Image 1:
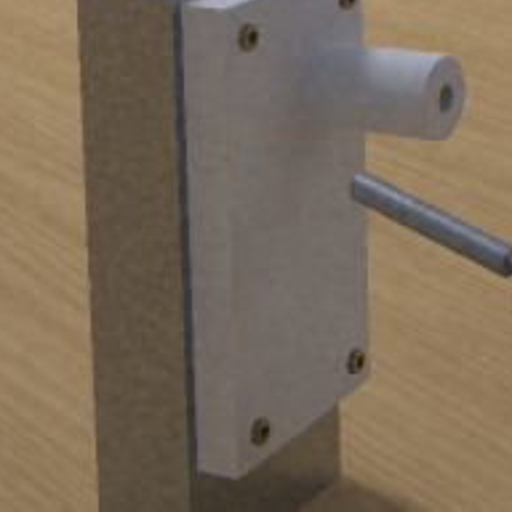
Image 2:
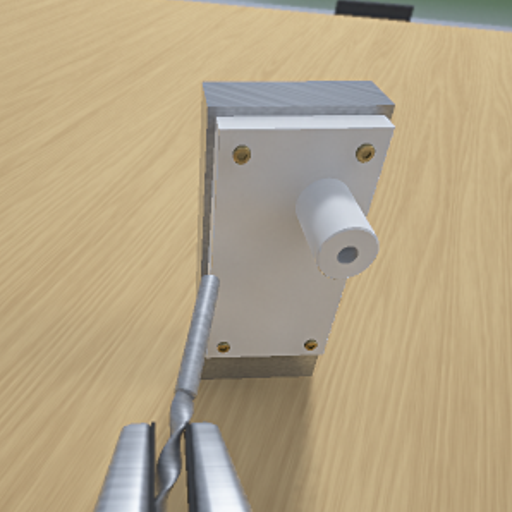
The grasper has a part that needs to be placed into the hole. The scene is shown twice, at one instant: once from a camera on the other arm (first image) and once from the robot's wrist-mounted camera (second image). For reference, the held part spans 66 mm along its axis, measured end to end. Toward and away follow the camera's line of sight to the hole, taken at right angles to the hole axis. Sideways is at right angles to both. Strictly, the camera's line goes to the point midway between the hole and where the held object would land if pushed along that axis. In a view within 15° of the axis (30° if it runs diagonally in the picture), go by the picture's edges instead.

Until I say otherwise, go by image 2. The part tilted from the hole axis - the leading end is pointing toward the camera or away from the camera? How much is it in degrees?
Toward, 4.6°

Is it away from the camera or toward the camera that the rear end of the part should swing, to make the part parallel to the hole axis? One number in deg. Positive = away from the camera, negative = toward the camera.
-4.6

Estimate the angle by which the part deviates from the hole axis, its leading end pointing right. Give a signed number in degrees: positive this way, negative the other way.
16.7

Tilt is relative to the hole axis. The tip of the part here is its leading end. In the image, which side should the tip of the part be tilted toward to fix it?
Left
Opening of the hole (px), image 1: (445, 98)
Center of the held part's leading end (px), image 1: (357, 184)
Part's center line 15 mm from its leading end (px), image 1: (434, 223)
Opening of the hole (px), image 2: (347, 255)
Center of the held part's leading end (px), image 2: (210, 280)
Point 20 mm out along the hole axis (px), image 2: (377, 316)
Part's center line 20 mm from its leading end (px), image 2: (194, 354)
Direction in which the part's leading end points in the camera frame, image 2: [0.20, -0.82, 0.54]
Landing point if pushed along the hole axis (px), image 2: (210, 275)
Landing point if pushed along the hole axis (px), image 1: (347, 183)

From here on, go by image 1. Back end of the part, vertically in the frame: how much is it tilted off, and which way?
14.4°, down

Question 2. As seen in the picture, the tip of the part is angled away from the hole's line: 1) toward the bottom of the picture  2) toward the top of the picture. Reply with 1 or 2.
2

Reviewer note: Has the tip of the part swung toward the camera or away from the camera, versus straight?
The tip has swung 9.7° away from the camera.
